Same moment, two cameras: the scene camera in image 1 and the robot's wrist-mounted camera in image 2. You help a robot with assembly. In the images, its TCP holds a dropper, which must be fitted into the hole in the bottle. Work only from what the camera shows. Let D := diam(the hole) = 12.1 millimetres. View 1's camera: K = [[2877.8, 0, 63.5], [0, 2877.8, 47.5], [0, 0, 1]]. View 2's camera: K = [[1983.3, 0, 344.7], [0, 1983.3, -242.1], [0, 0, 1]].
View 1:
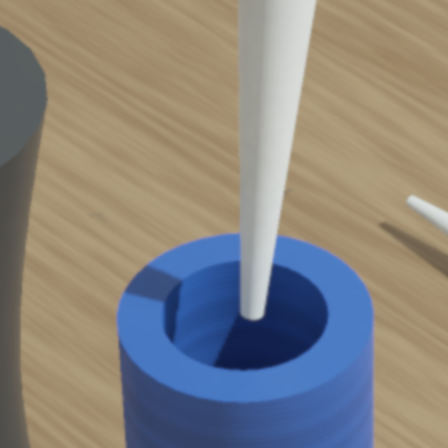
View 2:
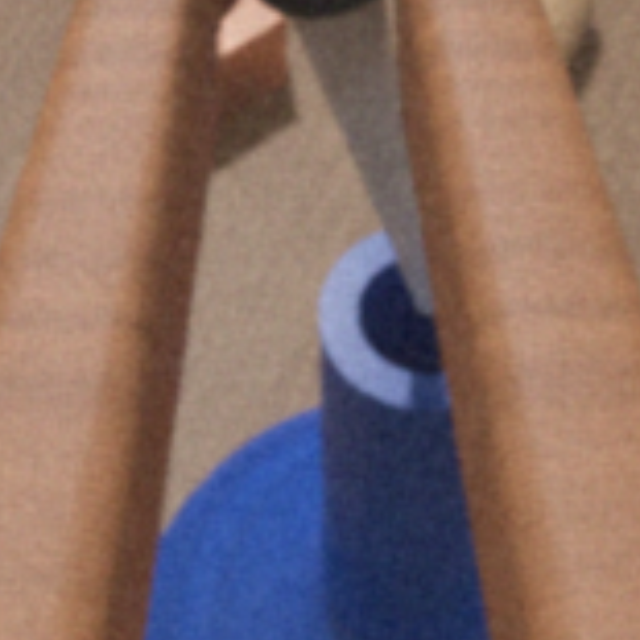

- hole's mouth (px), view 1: (244, 314)
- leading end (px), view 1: (251, 313)
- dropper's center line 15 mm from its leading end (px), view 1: (266, 128)
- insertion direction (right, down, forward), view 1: [0.06, 0.81, 0.58]
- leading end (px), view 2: (426, 305)
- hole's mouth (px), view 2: (426, 313)
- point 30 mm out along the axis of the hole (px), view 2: (438, 82)
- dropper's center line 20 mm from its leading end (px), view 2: (383, 159)
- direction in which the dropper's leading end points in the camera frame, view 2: [0.20, 0.75, 0.63]
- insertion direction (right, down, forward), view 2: [0.00, 0.77, 0.64]
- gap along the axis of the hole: 0 mm
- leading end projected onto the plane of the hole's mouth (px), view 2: (426, 307)
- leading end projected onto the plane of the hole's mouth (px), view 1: (252, 316)
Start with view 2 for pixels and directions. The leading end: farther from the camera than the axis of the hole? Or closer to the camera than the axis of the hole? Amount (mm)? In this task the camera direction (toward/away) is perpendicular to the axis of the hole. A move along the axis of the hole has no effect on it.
1 mm farther
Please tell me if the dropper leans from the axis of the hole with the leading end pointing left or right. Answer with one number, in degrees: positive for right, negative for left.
12
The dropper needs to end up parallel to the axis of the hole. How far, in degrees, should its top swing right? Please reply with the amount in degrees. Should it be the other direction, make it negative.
12
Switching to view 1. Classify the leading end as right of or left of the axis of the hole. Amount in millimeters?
1 mm right
